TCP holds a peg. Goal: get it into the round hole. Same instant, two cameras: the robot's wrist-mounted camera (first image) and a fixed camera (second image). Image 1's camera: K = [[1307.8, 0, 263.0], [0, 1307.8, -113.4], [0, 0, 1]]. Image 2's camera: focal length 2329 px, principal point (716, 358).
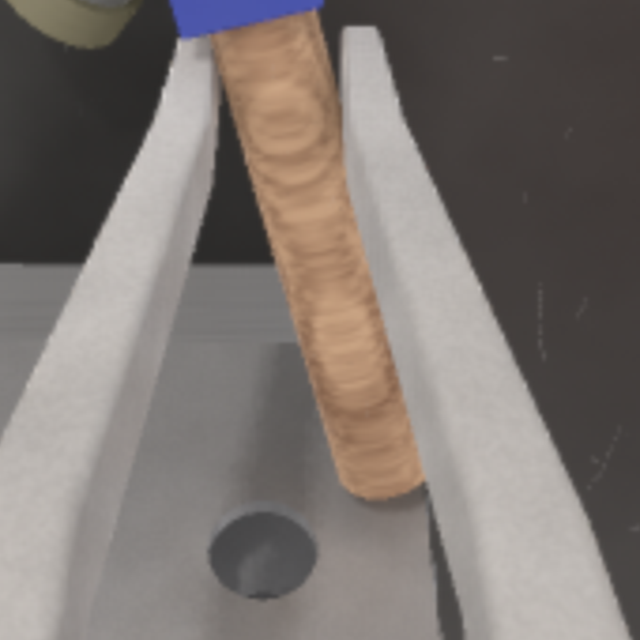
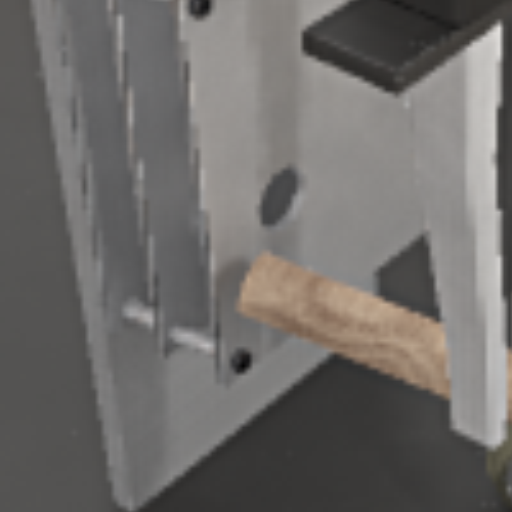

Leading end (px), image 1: (386, 462)
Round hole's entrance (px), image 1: (262, 548)
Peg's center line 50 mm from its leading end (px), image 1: (309, 187)
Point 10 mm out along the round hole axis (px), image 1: (262, 504)
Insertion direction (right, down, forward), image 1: [0.01, 0.90, 0.44]
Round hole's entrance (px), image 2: (282, 199)
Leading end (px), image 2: (253, 283)
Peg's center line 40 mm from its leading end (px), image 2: (404, 344)
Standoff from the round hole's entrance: 7 mm
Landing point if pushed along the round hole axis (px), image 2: (232, 273)
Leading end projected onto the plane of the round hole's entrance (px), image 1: (385, 491)

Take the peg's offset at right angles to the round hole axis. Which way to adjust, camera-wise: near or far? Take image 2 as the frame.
Far.

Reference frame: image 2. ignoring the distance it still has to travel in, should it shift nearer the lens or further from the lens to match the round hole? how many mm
further from the lens, 6 mm

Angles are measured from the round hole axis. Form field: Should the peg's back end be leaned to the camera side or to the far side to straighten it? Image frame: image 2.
The back end should be leaned 19° to the camera side.

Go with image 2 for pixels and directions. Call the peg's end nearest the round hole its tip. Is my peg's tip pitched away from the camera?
No.

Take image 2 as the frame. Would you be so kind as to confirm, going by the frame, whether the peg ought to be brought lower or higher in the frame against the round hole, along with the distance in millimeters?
Higher, 22 mm

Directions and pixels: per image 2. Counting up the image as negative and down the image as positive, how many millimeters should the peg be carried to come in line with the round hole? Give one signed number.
-22 mm

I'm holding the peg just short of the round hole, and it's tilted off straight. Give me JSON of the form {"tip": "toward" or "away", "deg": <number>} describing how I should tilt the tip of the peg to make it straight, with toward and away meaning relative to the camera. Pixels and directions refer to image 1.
{"tip": "away", "deg": 11}
